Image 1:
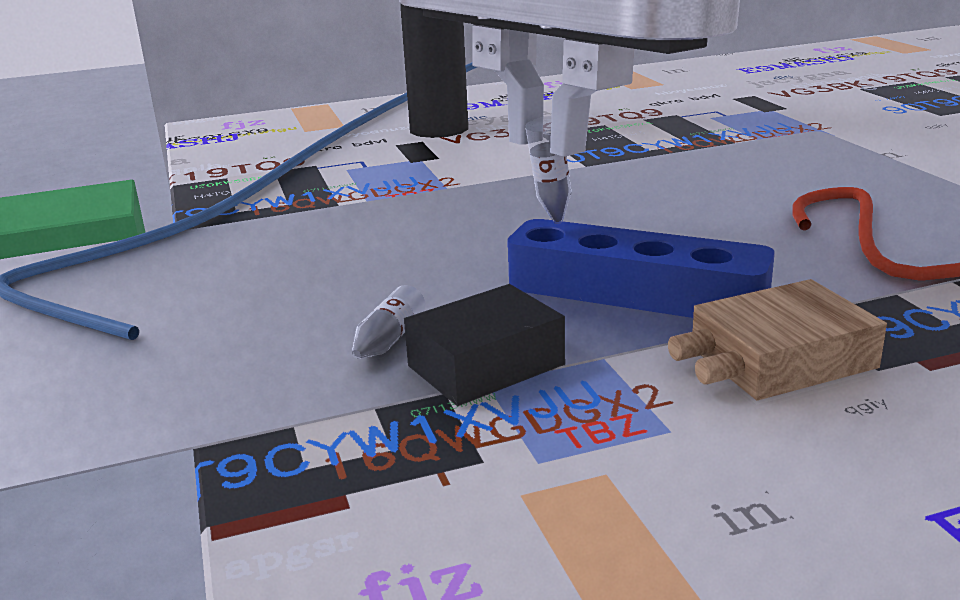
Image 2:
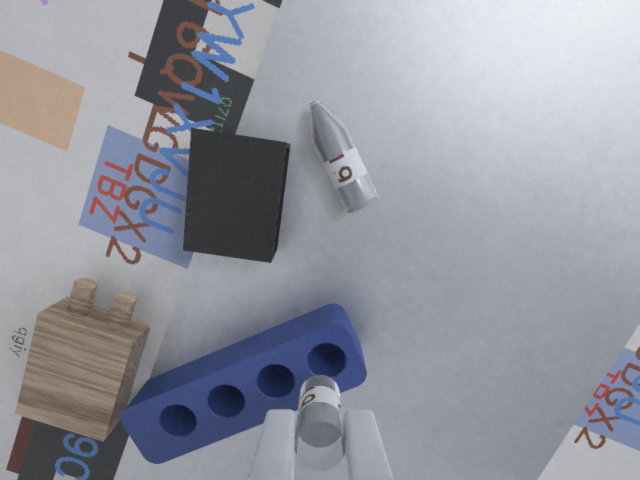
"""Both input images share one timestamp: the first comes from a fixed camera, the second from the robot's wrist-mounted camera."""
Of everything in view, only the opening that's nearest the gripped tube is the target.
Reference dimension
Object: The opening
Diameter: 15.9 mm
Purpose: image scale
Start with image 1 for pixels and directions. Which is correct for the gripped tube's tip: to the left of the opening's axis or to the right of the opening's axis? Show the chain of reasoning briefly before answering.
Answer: Tip at [558, 221], opening at [545, 234]
Gap along the axis ≈ 4.9 mm
Pushed straight in, it lands at [558, 232]
Its miss has a component of 13.1 px to the right
Scale that way ≈ 2.35 px/mm
Offset = 13.1 / 2.35 = 5.6 mm
=> right
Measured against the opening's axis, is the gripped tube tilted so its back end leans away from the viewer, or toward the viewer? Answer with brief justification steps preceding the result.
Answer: Tip at [558, 221]
30 mm back along its center line: [548, 158]
If it were straight, that would be at [557, 153]
The difference has a component of 2.8 px toward the viewer
At about 0.75 px/mm, that's 2.8 / 0.75 = 3.7 mm
Its back end leans asin(3.7 / 30) = 7° that way, so its tip points away from the viewer
=> toward
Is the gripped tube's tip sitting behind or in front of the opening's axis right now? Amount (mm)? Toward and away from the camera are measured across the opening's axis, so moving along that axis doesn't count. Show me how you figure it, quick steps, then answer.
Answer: Image 1: tip at [558, 221], opening at [545, 234]
Image 2: tip at [319, 379], opening at [326, 361]
Let g be the gap along the axis, d the offset away from image 1's camera, and s the offset to the right in image 1
s ≈ 5.6 mm
In image 1 it looks 5.1 mm out along the axis: 0.92 g + 0.38 d = 5.1
In image 2 it looks -3.0 mm across the axis (right is positive): 0.68 d - 0.73 s = -3.0
Solving: g = 4.9 mm, d = 1.6 mm
=> behind, 1.6 mm
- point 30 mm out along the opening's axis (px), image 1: [544, 166]
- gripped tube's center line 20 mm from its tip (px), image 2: [319, 403]
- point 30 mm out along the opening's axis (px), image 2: [328, 409]
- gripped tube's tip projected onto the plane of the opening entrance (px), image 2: [319, 372]
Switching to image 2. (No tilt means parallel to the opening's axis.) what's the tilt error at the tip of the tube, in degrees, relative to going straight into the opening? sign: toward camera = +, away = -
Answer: -10°
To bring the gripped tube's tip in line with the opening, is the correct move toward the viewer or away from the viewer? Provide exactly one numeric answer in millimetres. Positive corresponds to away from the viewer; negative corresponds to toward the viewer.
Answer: -5.0
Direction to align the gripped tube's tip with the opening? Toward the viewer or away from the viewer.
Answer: toward
